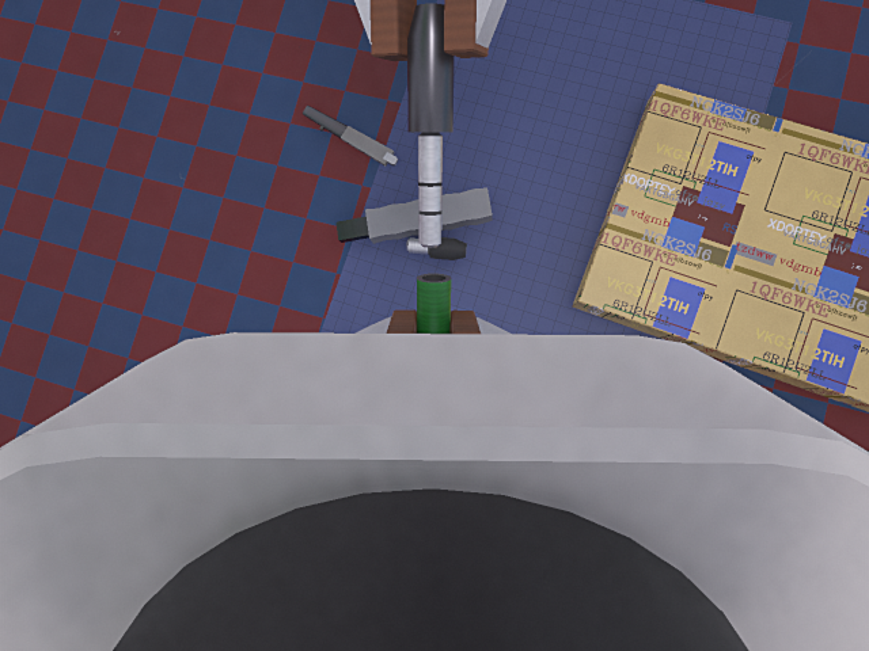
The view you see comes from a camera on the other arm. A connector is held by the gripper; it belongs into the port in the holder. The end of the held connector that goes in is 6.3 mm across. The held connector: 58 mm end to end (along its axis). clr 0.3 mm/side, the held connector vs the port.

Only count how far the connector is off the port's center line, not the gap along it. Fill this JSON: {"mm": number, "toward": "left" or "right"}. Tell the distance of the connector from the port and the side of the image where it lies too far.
{"mm": 1.2, "toward": "left"}
